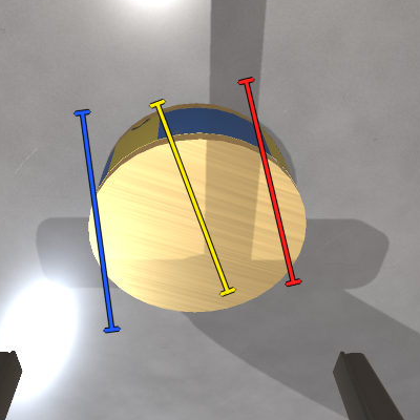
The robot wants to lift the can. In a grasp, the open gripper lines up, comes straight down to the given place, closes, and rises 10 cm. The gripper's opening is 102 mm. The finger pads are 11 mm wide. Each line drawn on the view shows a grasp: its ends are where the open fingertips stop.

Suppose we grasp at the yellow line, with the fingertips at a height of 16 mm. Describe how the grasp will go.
It's held firmly, and lifts cleanly.
